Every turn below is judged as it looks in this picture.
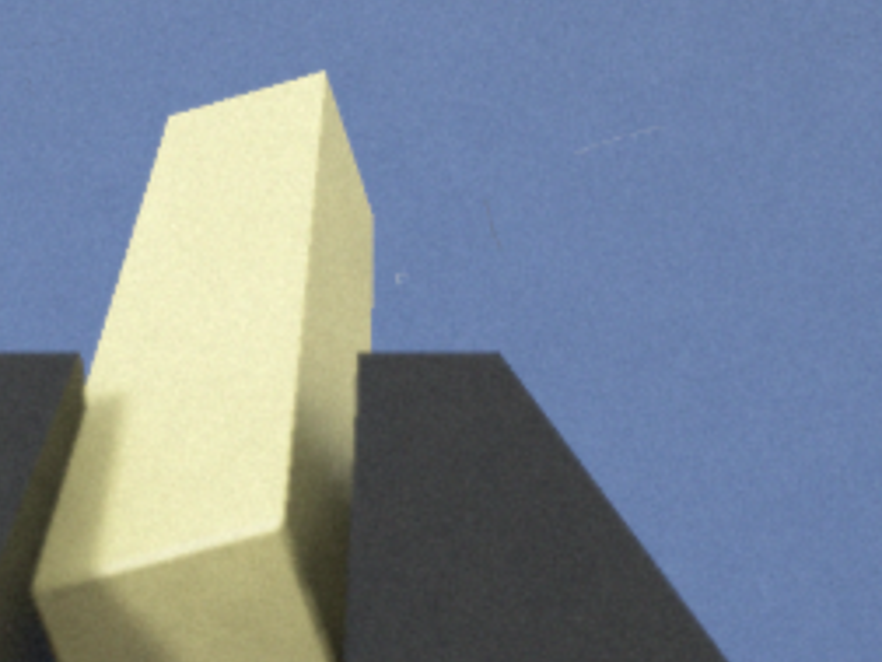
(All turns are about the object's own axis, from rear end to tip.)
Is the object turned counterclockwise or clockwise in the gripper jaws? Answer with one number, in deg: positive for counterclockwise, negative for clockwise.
17
